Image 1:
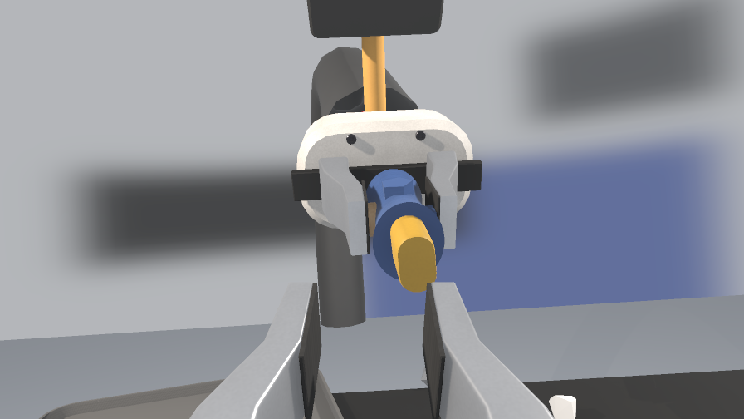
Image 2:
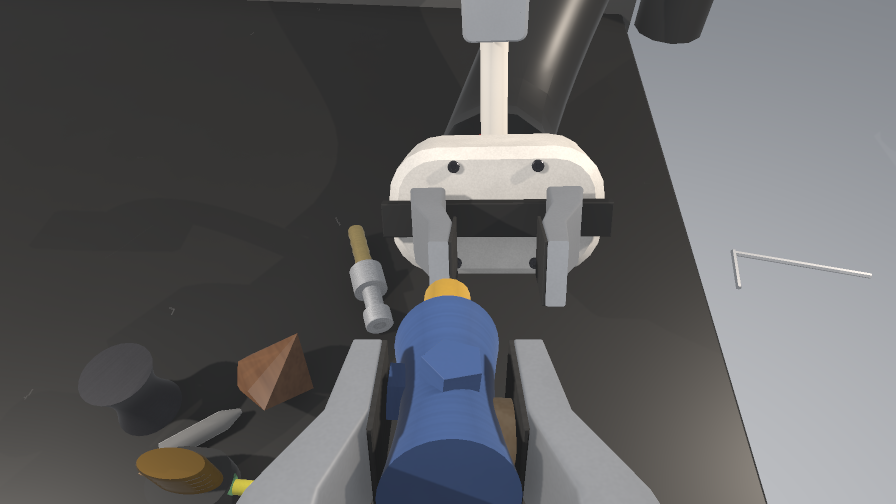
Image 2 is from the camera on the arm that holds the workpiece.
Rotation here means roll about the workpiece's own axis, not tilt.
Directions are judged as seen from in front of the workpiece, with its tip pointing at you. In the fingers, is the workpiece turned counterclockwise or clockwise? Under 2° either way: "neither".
Counterclockwise

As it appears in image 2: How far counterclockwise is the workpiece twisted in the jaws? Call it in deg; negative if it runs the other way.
-5
